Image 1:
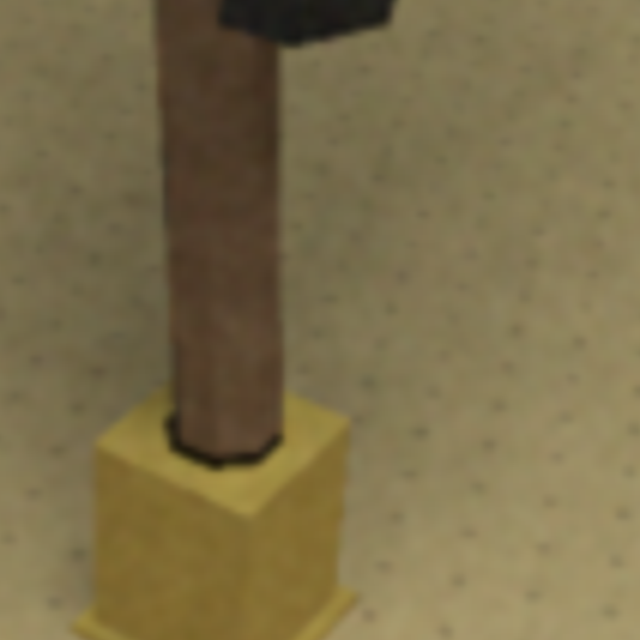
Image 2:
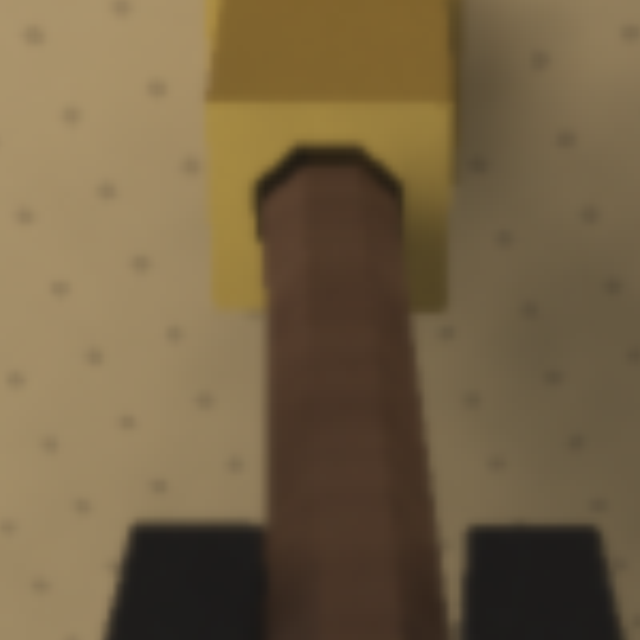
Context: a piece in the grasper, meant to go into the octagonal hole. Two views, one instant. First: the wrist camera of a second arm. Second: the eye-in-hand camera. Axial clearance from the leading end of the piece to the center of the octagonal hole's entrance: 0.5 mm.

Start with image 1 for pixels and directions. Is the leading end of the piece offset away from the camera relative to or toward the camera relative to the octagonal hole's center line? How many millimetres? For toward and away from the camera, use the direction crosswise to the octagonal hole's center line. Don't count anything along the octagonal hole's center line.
Away, 1.0 mm
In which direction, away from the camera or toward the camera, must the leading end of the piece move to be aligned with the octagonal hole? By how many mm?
Toward, 1.0 mm
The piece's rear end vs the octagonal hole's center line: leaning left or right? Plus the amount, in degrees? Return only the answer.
Left, 3°
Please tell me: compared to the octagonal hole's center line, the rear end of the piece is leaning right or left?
Left
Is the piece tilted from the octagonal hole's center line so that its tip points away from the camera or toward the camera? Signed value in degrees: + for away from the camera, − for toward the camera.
0
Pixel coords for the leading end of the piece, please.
(228, 422)
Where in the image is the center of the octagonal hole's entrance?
(223, 431)
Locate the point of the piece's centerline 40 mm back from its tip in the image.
(218, 107)
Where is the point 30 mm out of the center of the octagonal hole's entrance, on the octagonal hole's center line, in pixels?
(232, 202)
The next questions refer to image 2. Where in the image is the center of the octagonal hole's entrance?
(329, 210)
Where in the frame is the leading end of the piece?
(330, 225)
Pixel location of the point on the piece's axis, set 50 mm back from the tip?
(353, 587)
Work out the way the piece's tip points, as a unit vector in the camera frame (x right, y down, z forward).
[-0.05, -0.52, 0.85]
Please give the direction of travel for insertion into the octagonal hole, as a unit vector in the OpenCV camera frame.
[0.00, -0.54, 0.84]
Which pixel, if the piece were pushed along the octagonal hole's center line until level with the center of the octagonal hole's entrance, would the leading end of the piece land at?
(330, 222)
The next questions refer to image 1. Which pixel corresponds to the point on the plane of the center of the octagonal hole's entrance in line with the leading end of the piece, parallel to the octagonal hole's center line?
(228, 425)
